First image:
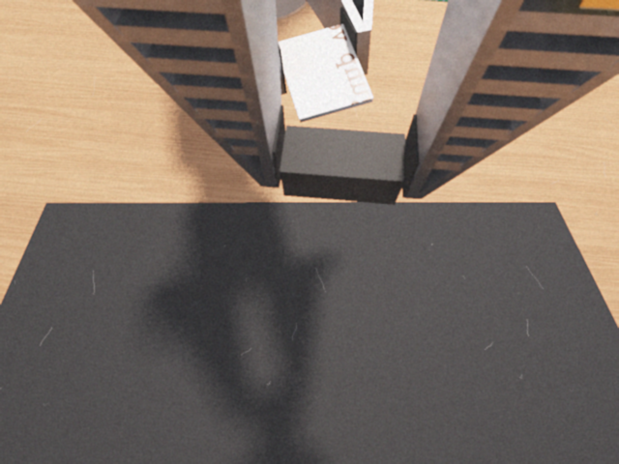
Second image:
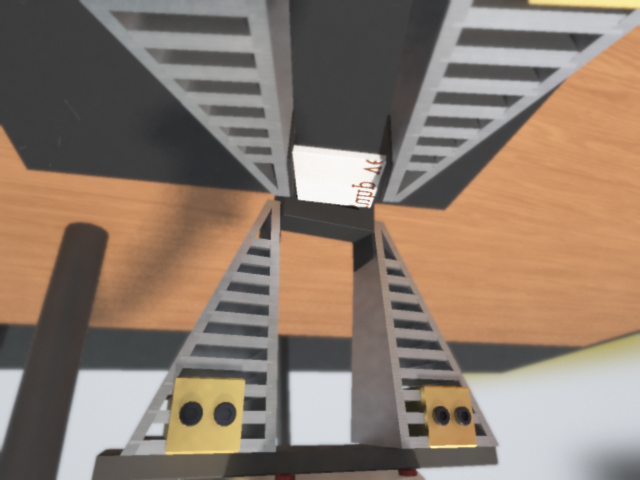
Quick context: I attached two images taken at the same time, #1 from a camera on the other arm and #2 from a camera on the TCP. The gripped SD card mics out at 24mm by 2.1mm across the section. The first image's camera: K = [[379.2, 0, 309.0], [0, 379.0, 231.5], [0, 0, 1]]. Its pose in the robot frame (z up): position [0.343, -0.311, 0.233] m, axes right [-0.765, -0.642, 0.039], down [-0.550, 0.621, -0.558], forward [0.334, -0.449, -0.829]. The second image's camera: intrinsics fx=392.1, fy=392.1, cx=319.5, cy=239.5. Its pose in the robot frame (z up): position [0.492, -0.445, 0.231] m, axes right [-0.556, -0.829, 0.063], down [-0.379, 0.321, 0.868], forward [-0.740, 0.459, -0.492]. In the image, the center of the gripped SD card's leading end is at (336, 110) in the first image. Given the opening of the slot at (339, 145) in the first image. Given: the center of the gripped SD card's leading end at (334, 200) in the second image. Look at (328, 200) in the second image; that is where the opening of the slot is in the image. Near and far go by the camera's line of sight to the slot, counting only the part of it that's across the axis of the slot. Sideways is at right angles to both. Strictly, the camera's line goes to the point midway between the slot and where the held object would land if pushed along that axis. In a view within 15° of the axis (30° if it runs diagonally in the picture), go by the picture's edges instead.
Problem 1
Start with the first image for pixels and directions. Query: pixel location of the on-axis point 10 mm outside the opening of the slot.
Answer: (341, 119)
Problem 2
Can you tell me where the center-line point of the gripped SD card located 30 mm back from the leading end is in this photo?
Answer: (310, 39)
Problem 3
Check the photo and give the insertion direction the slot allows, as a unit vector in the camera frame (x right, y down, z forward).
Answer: [-0.10, 0.93, -0.36]
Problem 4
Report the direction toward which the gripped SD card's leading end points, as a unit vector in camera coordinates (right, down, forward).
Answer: [0.27, 0.91, -0.32]
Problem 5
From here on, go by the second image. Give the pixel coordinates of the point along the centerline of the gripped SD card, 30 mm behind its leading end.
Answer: (339, 157)
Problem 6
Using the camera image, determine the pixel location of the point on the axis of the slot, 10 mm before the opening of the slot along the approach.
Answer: (339, 189)
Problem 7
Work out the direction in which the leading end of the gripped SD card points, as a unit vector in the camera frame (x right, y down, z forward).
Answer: [-0.01, 0.28, 0.96]
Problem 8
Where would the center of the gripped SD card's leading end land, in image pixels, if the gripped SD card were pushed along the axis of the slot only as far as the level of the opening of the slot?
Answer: (323, 210)
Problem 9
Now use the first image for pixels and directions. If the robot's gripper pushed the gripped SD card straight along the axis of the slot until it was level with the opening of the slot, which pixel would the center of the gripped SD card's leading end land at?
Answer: (334, 136)
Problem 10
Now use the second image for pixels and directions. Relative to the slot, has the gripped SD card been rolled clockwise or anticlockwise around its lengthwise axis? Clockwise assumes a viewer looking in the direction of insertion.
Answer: Clockwise
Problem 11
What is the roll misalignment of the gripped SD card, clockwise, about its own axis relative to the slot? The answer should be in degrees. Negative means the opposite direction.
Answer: 4
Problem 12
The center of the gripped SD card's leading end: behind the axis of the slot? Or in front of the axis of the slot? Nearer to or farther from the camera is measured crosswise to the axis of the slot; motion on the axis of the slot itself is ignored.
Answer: In front
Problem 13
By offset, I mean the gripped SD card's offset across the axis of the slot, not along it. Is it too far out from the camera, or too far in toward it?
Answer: Too far in toward the camera, 4 mm.
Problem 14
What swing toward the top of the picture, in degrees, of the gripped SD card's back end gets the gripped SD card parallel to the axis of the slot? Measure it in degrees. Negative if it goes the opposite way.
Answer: -15
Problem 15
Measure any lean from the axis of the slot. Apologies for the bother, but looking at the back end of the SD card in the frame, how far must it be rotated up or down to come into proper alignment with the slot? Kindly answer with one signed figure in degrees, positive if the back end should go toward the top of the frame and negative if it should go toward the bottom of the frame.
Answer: -15°
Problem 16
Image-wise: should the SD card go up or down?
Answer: Up
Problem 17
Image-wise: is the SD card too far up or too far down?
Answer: Too far down
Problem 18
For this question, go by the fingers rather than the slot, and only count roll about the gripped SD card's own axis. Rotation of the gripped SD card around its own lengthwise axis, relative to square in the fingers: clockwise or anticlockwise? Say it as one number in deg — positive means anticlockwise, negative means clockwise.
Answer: -4
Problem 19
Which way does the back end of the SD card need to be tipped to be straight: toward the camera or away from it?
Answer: The back end needs to be tipped away from the camera.
